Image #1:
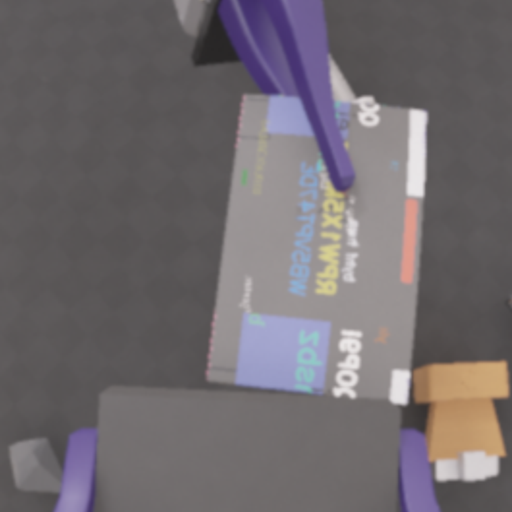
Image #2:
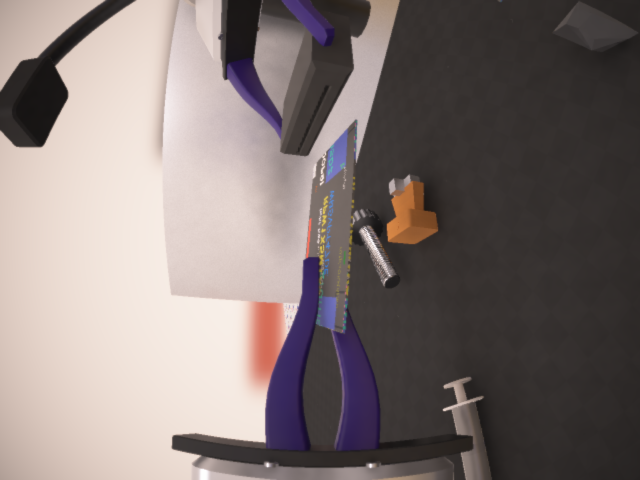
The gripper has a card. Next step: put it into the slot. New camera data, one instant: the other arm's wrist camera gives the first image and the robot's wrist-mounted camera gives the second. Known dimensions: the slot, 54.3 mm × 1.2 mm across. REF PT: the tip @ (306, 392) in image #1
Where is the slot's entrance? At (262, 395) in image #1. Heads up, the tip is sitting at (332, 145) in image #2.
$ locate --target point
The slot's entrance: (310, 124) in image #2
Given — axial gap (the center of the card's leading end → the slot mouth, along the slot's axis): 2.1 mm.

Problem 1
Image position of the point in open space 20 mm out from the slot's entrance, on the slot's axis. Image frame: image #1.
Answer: (266, 313)
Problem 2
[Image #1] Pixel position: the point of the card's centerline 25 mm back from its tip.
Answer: (316, 300)
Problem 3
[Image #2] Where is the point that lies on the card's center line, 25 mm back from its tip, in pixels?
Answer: (328, 192)
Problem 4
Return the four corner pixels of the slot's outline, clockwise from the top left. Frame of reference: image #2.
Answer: (325, 88), (328, 88), (299, 152), (297, 151)
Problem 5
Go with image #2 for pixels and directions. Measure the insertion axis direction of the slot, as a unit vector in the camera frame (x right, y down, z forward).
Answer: [0.00, -0.97, 0.23]
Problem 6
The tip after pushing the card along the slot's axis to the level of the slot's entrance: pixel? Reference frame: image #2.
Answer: (332, 142)
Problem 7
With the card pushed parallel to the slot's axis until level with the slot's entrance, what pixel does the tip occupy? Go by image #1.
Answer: (306, 400)
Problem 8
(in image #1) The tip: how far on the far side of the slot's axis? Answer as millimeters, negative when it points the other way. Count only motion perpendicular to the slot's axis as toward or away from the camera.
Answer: 14.5
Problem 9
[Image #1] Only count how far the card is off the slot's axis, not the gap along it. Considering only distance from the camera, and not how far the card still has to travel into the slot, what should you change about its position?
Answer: Move it closer to the camera
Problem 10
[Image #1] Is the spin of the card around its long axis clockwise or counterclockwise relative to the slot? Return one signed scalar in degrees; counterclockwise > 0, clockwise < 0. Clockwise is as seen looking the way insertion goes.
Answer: -4
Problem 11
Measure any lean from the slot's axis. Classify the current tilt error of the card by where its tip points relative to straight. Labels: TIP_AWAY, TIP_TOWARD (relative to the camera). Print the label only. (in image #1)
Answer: TIP_AWAY
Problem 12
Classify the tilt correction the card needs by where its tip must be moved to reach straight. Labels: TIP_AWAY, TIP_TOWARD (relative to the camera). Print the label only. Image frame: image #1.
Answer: TIP_TOWARD
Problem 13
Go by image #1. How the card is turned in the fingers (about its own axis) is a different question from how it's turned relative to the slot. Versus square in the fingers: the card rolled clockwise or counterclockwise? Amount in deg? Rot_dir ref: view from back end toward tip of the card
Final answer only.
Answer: clockwise, 21 deg
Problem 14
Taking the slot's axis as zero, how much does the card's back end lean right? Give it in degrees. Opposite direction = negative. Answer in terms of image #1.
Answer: 4
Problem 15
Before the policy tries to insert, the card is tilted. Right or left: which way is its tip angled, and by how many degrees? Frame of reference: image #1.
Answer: Left, 4 degrees
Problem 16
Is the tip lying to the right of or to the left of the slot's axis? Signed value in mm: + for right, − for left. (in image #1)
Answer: 11.2
